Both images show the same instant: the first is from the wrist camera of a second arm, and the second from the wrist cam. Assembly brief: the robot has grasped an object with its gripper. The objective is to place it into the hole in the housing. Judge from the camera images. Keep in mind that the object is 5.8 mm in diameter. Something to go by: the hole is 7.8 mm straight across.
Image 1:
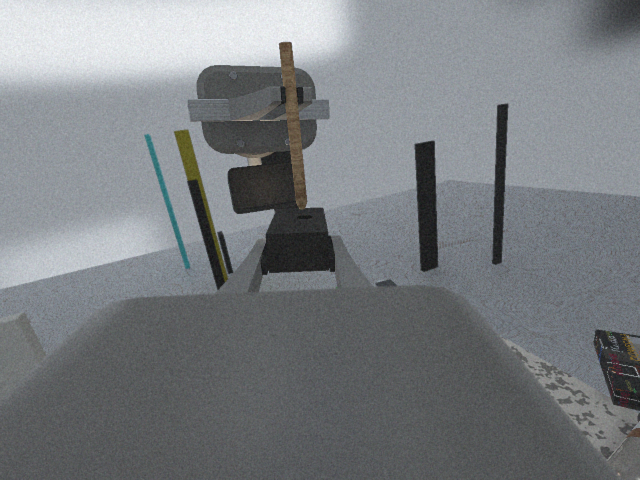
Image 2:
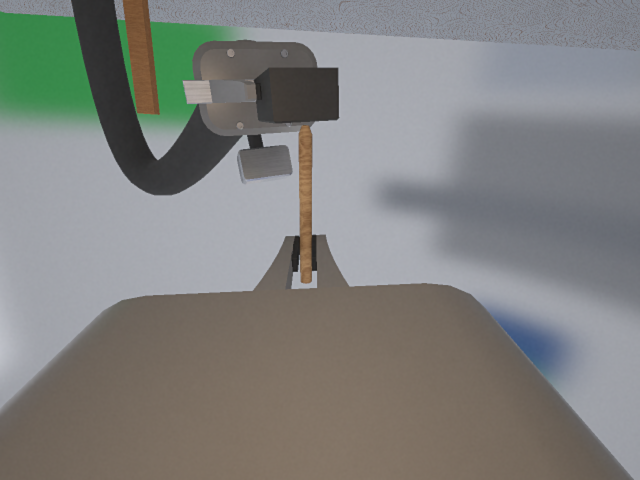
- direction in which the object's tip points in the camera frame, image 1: [0.08, 0.94, 0.34]
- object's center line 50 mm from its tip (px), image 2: (305, 237)
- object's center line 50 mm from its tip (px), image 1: (291, 103)
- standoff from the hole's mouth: 1.6 mm
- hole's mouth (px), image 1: (304, 216)
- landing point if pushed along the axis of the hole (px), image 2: (305, 121)
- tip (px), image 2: (305, 125)
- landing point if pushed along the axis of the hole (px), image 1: (302, 211)
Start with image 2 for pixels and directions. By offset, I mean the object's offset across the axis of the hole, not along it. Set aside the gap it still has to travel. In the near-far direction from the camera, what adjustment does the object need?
Move it farther from the camera.
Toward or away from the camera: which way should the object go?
Away from the camera
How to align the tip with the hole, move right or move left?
left
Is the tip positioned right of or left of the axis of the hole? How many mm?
right, 1.6 mm
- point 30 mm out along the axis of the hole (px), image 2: (305, 187)
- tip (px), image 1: (302, 208)
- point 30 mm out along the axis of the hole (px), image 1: (301, 152)
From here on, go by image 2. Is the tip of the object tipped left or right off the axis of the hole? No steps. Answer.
right
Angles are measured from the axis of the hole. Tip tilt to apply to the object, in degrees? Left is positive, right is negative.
+3.1°
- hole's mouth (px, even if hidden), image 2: (301, 120)
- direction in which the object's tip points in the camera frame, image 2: [0.01, -0.92, -0.39]
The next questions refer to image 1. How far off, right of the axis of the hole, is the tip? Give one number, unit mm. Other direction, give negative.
-1.0
